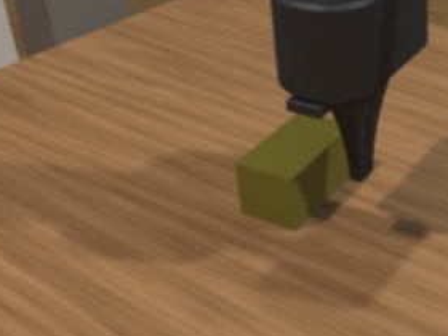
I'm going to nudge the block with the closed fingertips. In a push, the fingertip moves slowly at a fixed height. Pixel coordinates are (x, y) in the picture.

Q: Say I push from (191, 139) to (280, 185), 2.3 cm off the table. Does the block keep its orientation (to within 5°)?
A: No.
